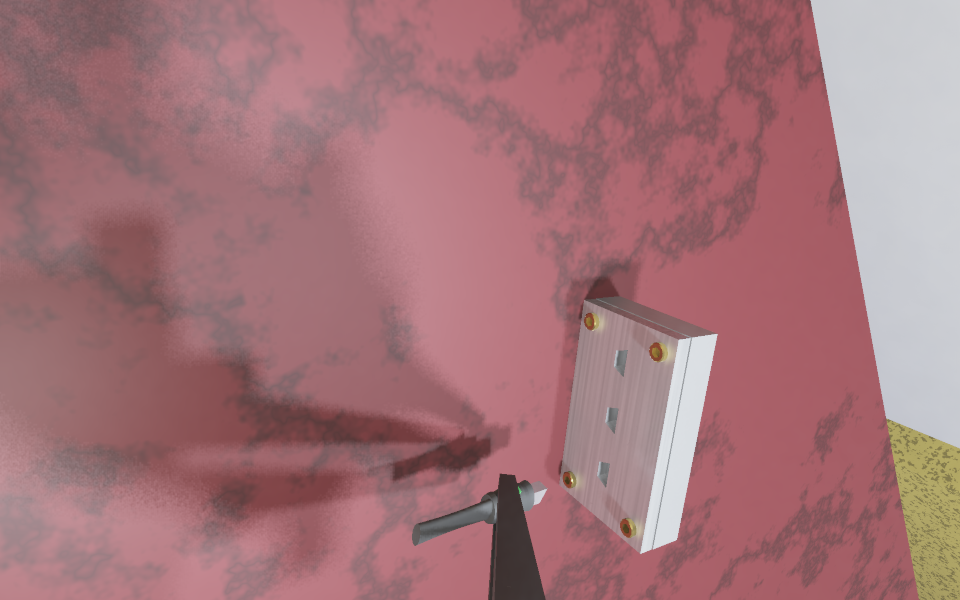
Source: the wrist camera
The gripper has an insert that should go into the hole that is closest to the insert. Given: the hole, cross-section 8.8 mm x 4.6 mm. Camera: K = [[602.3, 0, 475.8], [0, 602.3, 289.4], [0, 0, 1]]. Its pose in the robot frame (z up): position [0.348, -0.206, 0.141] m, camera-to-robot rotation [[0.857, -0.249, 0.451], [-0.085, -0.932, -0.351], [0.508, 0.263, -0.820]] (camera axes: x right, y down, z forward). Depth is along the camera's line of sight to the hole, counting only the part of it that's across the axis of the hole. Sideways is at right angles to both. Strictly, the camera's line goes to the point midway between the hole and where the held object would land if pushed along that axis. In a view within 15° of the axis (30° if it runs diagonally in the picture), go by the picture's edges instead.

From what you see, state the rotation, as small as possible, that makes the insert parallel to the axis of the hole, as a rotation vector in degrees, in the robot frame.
[0, 0, -4]
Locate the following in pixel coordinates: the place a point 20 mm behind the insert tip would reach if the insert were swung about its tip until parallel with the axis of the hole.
[481, 507]
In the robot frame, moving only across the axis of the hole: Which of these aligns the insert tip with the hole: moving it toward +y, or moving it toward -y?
-y
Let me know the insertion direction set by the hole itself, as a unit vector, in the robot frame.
[0.98, -0.20, 0.00]
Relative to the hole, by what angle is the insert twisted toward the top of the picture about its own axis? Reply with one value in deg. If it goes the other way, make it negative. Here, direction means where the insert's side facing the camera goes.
-24
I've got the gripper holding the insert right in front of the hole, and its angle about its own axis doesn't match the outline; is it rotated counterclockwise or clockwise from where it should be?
It's rotated 24° clockwise from where it should be.
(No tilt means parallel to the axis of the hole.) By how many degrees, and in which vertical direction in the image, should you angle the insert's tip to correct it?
3° down
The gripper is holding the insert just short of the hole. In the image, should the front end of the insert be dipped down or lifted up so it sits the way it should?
down
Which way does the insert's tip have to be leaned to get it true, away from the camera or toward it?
Away
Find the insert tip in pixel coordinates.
[540, 490]
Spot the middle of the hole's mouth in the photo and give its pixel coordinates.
[603, 472]
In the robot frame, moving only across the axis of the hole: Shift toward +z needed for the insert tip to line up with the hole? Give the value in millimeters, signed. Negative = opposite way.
-2.7
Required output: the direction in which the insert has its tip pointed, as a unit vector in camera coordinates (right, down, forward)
[0.86, -0.12, 0.50]
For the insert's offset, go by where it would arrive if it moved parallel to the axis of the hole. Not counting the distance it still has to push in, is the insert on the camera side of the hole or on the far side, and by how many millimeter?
On the camera side, 3.5 mm.
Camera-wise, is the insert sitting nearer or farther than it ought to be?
nearer
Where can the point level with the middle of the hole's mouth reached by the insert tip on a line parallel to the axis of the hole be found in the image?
[609, 470]
